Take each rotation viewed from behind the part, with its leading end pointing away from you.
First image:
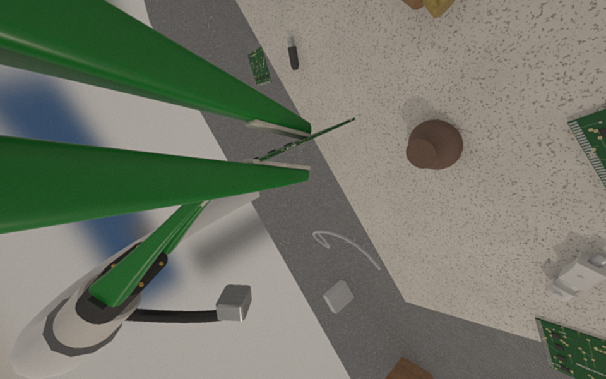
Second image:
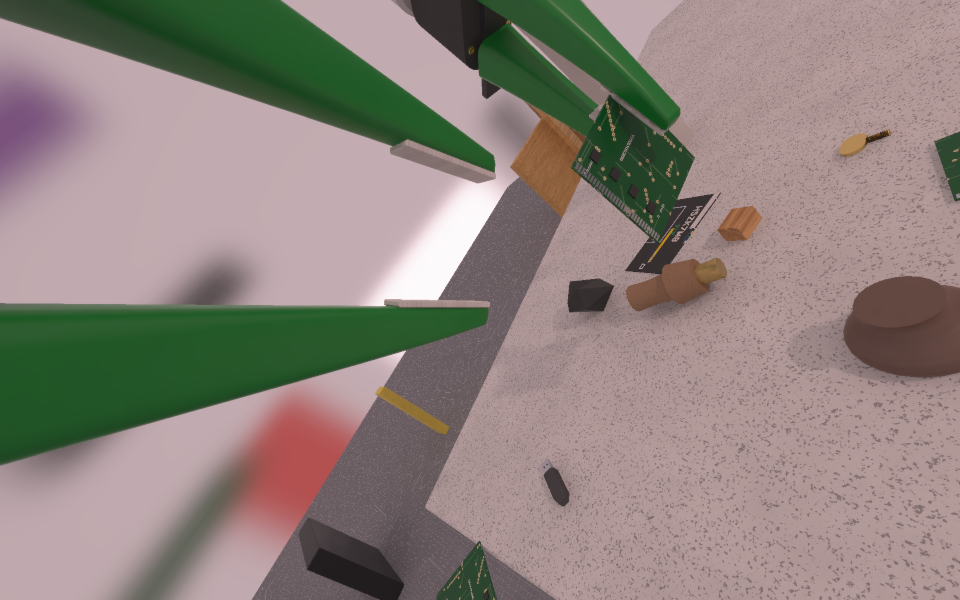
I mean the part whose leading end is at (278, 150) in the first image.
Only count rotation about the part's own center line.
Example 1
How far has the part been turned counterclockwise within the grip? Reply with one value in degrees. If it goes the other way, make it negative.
27.9
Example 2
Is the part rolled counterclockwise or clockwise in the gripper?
counterclockwise
